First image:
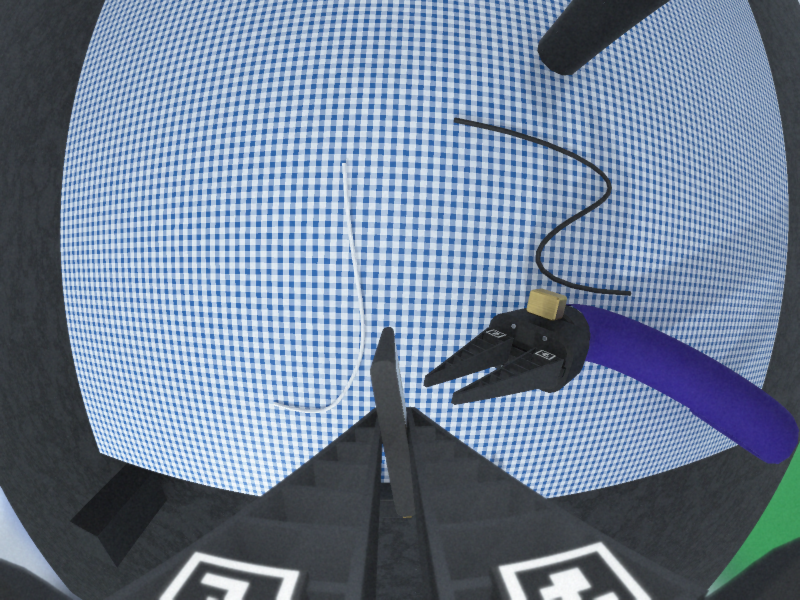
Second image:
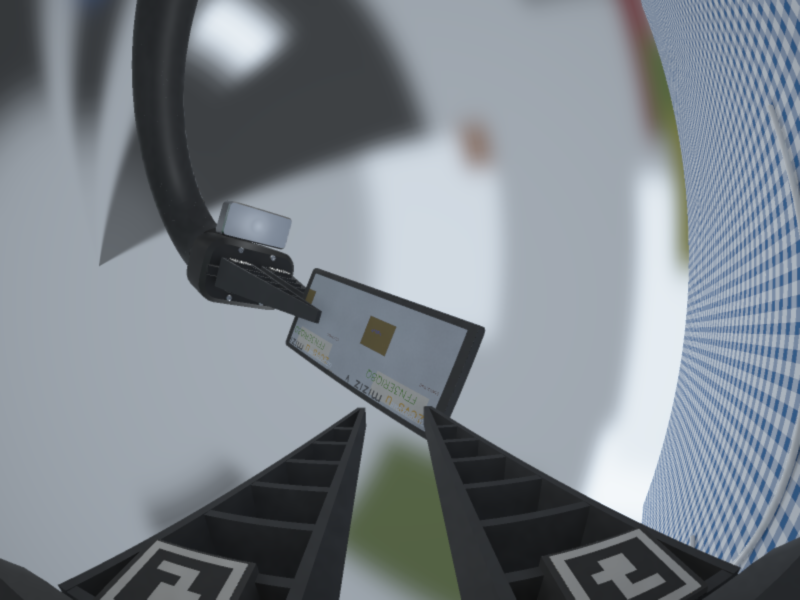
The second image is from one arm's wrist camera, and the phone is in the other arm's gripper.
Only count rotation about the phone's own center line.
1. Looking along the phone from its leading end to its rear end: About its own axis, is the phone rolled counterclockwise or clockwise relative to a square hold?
clockwise

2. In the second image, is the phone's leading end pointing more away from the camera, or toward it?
toward

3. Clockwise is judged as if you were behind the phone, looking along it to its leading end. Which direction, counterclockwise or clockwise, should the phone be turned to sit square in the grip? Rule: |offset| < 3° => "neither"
clockwise

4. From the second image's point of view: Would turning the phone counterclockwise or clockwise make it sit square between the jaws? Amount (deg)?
8° counterclockwise

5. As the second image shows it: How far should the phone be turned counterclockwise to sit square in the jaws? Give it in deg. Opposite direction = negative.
8
